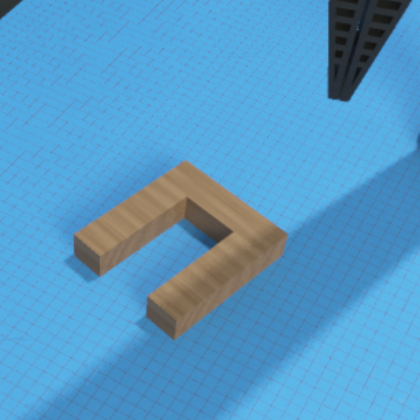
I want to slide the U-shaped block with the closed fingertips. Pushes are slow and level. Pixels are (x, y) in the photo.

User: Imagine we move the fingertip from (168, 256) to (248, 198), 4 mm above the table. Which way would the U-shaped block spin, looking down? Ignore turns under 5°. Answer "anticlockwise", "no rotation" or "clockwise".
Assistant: no rotation
